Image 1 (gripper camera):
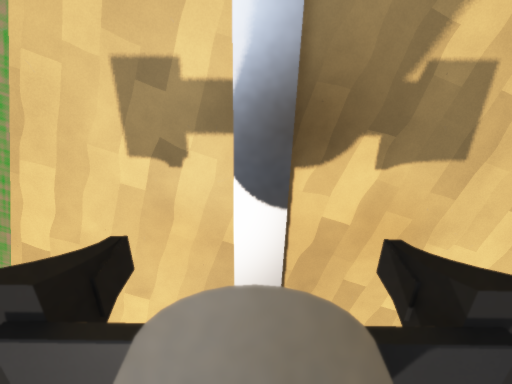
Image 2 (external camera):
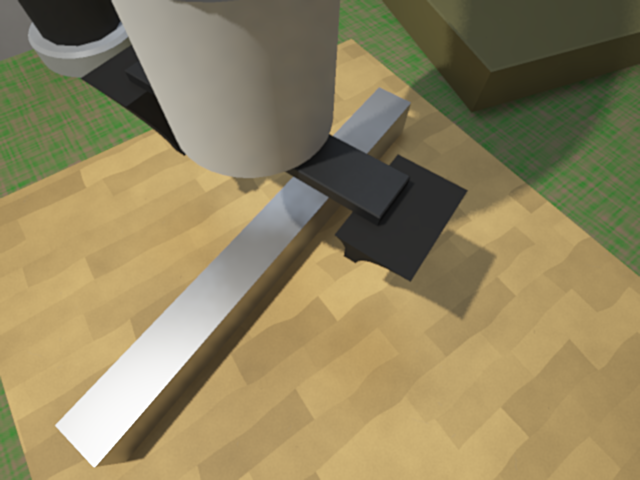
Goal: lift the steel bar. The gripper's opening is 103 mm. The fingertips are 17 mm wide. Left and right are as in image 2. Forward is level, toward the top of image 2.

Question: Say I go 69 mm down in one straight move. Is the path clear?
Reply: No.
